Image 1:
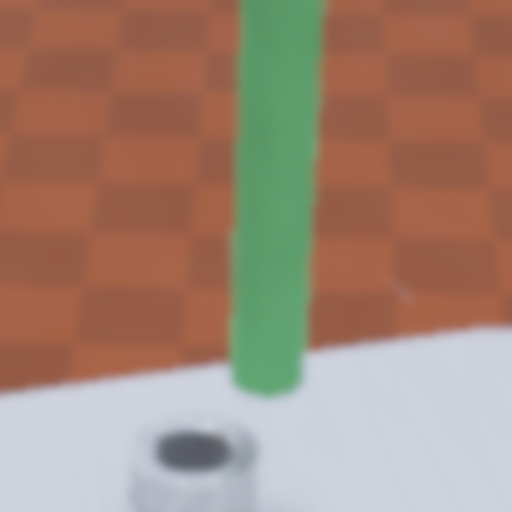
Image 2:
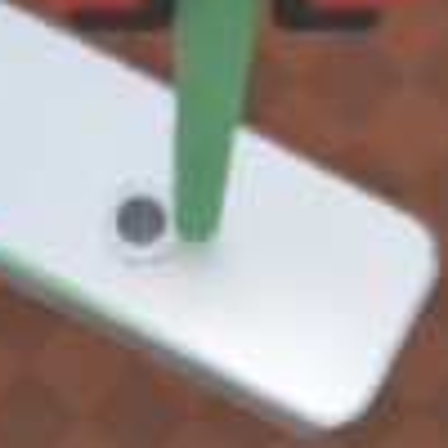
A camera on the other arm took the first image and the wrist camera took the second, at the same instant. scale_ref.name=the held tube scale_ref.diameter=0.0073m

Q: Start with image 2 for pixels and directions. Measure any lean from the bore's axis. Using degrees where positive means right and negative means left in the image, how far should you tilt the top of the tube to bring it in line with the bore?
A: -2°

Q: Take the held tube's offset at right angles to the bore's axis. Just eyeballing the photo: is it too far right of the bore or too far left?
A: It's too far right.
